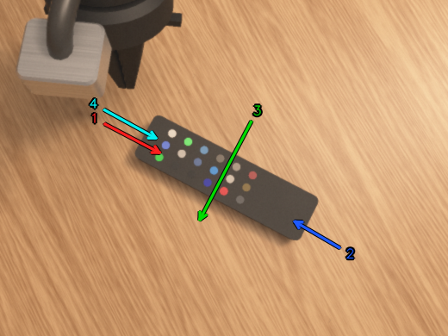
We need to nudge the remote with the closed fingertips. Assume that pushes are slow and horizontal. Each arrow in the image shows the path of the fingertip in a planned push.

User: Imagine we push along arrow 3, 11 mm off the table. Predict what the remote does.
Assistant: It slides, and turns counterclockwise by about 35° (seen from above).
